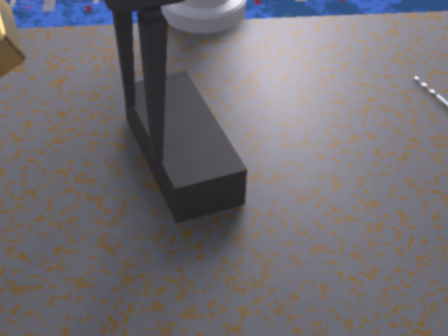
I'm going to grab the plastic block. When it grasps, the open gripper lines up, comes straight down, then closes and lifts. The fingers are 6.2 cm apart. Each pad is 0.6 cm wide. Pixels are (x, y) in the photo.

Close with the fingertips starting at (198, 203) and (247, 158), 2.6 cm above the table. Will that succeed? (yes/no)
no
